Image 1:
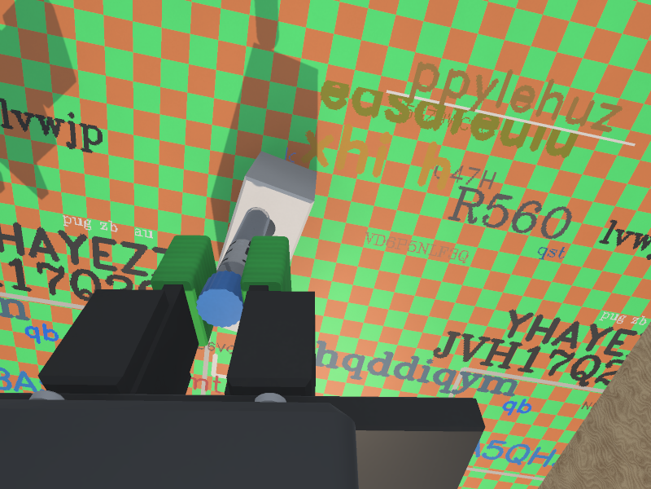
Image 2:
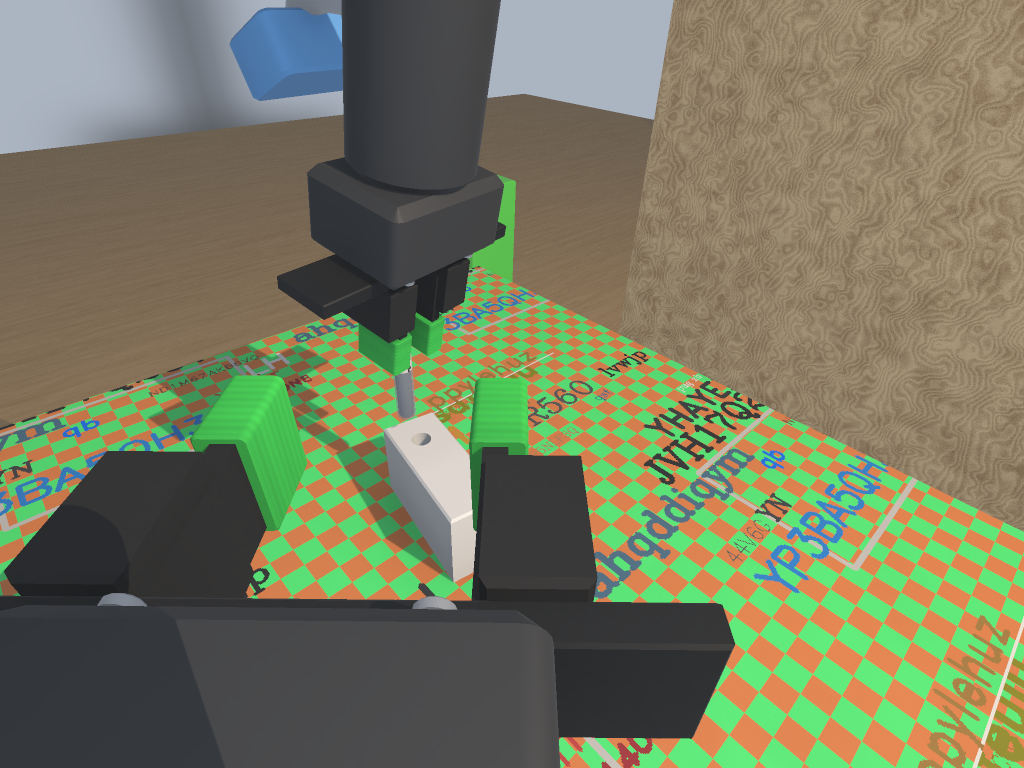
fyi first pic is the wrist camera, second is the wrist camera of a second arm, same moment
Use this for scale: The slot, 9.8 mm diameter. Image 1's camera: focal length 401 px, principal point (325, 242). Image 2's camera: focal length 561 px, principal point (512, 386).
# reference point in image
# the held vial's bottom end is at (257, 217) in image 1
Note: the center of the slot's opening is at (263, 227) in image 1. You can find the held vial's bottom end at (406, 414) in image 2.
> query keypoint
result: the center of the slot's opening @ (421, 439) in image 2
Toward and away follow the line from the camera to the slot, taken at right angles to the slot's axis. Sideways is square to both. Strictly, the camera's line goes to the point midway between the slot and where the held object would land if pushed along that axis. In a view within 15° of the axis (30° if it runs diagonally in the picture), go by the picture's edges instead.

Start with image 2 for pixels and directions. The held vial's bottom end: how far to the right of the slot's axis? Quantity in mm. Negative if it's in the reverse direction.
-6.0
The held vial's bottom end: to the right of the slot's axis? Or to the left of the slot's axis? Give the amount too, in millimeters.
6.0 mm left
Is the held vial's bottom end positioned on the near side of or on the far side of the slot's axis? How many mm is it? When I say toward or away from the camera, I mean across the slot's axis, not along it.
6.6 mm to the far side
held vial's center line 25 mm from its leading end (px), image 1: (245, 248)
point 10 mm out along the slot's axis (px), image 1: (259, 238)
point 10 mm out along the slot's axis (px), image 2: (420, 423)
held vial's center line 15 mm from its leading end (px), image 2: (404, 390)
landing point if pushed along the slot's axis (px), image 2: (408, 431)
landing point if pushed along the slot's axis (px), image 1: (262, 207)
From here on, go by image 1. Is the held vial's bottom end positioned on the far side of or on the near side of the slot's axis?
near side
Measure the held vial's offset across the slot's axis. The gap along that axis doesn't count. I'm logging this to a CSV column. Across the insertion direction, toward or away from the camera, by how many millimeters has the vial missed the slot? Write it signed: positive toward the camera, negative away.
8.3
